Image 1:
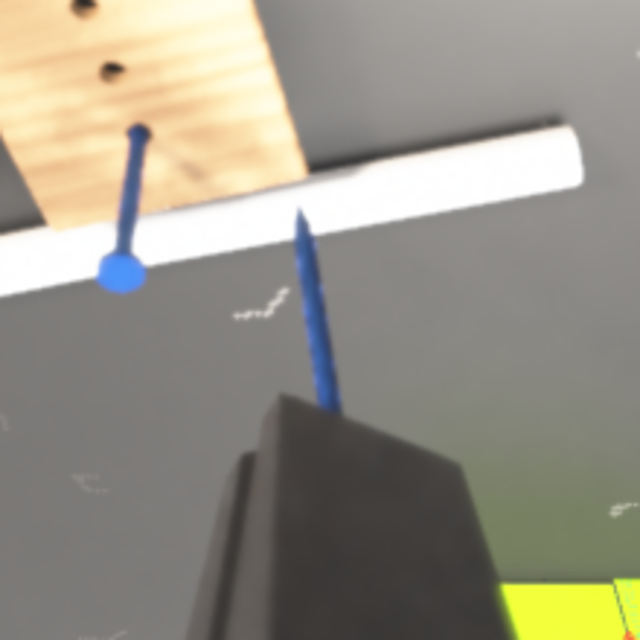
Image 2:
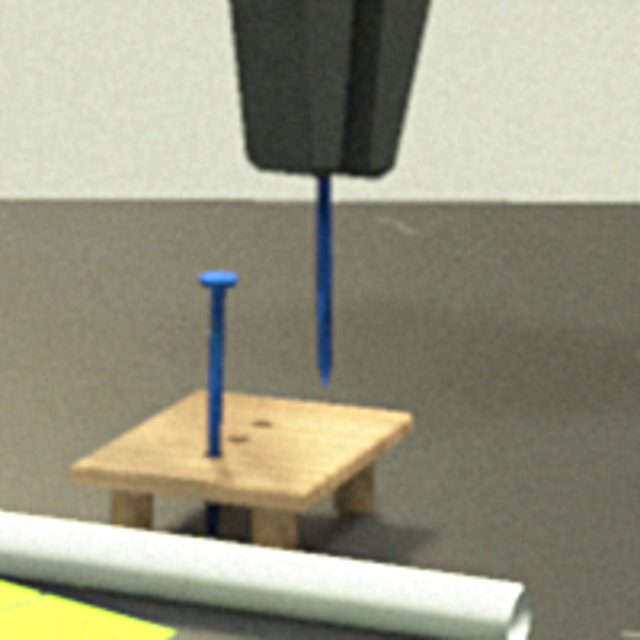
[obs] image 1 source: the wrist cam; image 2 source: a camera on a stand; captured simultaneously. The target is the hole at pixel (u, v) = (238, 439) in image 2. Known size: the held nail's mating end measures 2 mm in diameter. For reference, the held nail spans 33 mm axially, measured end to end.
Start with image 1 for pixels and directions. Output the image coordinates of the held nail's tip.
[298, 202]
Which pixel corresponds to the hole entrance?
[113, 73]
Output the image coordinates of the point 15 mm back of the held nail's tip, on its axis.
[318, 329]
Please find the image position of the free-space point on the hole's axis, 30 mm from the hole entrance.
[75, 275]
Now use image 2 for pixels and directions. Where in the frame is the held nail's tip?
[325, 386]
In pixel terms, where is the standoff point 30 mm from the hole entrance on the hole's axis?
[245, 195]
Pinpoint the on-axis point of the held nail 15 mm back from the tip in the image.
[324, 268]
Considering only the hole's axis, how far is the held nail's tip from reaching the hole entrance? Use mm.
11.2 mm
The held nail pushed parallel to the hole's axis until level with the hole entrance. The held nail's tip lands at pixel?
[322, 480]
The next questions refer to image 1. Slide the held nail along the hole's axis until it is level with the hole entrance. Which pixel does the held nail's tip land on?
[295, 136]
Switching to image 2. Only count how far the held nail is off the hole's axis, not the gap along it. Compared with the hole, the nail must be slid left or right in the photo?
Left
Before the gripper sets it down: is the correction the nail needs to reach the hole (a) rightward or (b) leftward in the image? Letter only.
b
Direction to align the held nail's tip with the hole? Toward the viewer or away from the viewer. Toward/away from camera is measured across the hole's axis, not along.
away
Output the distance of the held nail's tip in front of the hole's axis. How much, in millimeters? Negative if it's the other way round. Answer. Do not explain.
17.1
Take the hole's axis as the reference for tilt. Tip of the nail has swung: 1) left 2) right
2
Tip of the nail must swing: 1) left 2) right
1
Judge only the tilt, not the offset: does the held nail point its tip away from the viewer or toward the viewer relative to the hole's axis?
away
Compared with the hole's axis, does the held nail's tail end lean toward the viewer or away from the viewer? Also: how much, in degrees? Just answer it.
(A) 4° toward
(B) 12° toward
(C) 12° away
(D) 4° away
B
